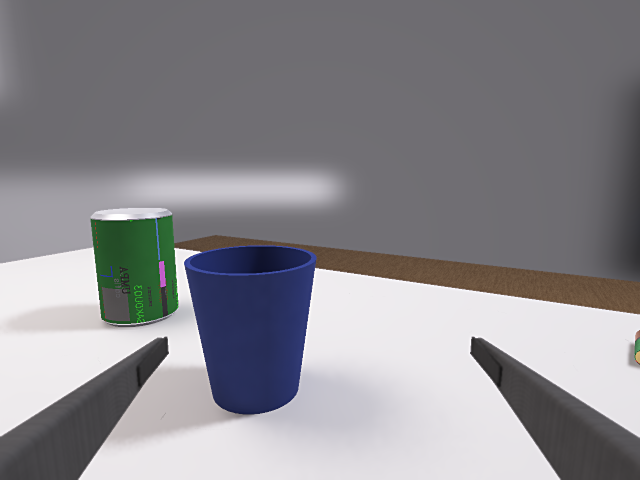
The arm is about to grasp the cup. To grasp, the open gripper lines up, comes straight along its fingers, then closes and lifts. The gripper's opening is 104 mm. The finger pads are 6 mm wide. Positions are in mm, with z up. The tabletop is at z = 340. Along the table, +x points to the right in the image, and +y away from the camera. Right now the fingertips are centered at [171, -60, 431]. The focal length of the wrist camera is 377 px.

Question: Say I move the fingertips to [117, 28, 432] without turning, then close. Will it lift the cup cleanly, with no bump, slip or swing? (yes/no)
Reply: no

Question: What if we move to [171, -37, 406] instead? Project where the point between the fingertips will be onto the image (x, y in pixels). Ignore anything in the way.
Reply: [319, 377]

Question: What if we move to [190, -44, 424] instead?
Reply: [366, 344]

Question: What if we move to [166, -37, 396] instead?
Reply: [306, 396]

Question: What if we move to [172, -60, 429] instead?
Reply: [321, 348]
